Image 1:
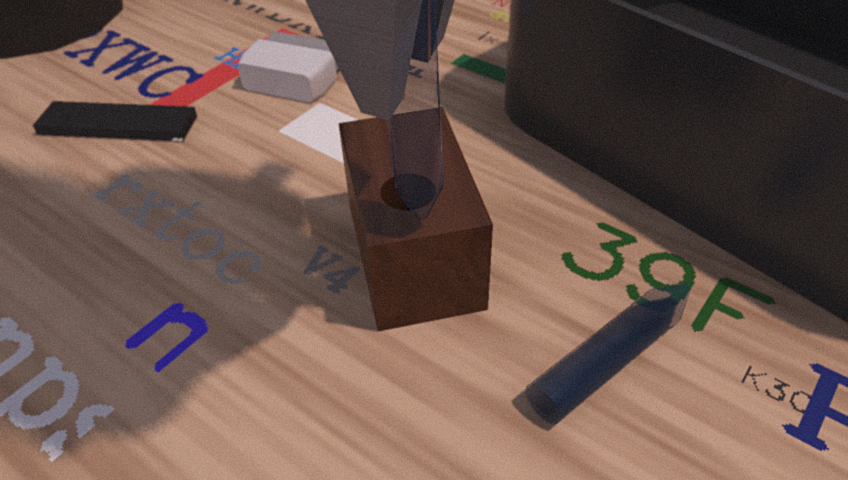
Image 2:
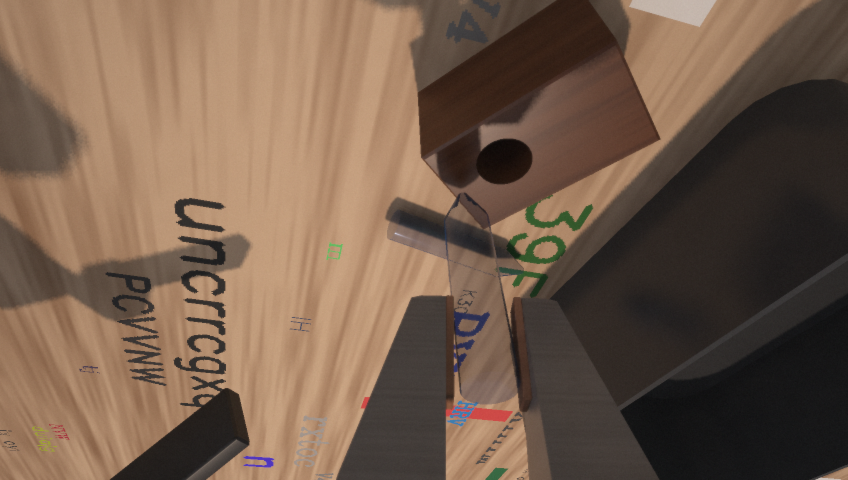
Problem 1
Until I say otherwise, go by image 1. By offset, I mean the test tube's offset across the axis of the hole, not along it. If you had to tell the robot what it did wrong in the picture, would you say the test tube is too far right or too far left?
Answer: I'd say it's too far right.
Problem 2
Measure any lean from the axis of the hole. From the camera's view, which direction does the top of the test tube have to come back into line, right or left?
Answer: Right
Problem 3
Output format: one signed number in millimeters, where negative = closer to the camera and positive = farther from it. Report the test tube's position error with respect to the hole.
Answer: -12.7
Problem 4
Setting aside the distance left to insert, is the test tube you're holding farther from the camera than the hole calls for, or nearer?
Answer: Nearer
